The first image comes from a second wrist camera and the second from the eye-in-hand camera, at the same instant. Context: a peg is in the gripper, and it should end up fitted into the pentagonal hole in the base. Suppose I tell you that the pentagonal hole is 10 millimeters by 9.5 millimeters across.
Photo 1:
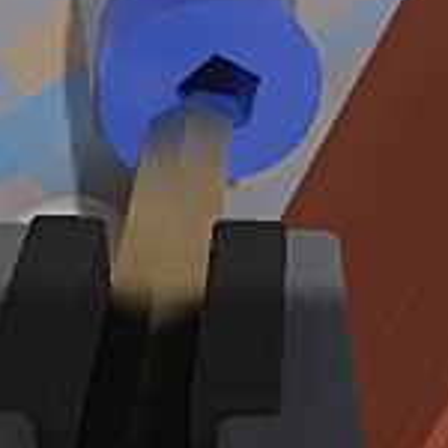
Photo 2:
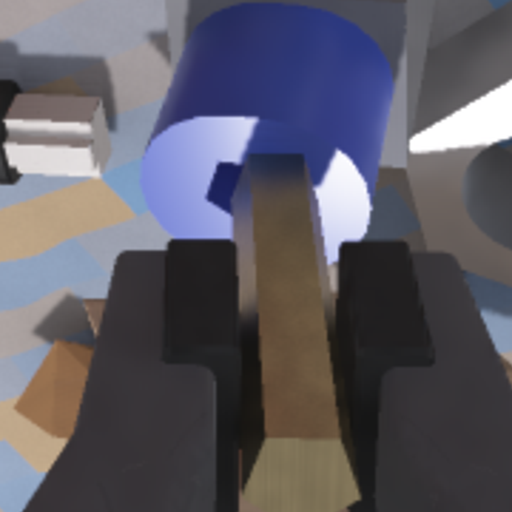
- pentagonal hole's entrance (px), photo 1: (218, 95)
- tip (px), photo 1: (192, 131)
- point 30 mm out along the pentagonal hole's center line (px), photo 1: (266, 231)
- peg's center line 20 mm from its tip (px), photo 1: (168, 270)
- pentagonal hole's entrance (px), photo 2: (248, 193)
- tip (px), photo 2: (275, 187)
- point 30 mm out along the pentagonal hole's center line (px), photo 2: (184, 413)
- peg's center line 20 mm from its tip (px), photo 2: (284, 289)
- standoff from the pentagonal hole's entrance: 2 mm
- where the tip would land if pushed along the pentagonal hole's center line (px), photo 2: (278, 175)
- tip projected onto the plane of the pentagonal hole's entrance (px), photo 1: (190, 124)
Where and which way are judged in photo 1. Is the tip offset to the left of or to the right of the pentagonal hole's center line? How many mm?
left, 4 mm
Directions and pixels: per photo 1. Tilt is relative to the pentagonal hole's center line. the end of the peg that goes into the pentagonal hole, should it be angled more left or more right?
left
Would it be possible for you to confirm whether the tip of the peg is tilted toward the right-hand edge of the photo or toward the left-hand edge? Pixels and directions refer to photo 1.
It is tilted toward the right-hand edge.
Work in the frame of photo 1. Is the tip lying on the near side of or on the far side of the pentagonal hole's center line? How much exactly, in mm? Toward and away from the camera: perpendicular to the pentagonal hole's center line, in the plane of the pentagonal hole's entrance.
far side, 2 mm
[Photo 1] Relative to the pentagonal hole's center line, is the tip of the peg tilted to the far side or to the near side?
near side
